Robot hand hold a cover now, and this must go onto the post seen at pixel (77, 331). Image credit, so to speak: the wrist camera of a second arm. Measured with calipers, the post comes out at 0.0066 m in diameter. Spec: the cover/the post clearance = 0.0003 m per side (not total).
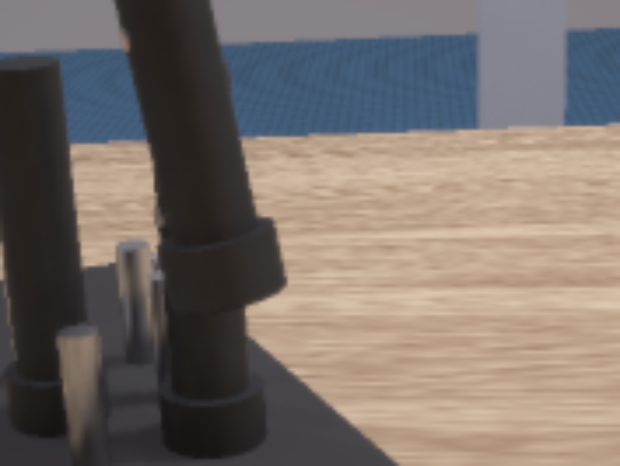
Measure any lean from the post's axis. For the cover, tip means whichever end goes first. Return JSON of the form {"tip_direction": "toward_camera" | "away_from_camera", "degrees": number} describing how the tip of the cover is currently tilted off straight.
{"tip_direction": "toward_camera", "degrees": 4}
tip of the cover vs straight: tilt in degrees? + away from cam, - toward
-4°
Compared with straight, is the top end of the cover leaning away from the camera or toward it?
Away
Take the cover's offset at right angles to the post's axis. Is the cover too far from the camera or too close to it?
Too close to the camera, by 16 mm.
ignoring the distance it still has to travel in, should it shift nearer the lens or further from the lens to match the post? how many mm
further from the lens, 16 mm
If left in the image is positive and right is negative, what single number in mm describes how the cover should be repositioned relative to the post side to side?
+24 mm
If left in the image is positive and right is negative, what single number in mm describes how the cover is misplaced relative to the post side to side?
-24 mm
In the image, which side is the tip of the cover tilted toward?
Right
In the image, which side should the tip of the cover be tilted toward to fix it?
Left
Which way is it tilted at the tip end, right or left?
right
